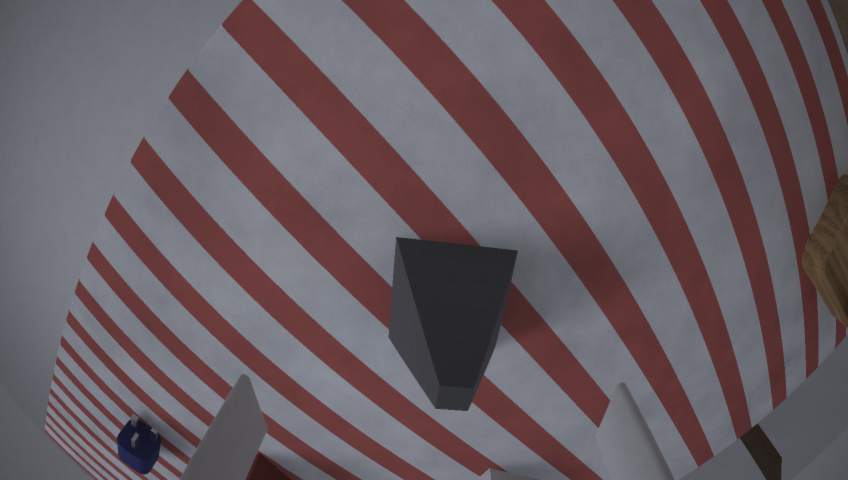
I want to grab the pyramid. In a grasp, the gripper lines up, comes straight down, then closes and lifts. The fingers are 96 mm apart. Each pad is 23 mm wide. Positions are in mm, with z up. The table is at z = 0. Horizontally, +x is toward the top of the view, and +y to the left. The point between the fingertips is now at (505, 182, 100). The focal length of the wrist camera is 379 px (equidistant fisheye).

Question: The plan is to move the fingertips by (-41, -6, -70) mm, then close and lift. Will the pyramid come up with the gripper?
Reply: Yes

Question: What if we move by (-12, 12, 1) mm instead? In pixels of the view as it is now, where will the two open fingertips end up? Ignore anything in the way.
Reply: (234, 427) and (557, 445)

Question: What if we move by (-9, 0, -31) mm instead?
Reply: (296, 361) and (570, 366)

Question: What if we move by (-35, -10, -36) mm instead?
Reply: (337, 405) and (576, 406)

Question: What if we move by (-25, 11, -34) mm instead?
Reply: (280, 386) and (530, 396)

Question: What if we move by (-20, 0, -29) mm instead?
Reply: (301, 386) and (564, 392)

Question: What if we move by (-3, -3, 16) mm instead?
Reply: (252, 456) and (631, 461)

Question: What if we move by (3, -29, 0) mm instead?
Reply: (359, 409) and (690, 392)
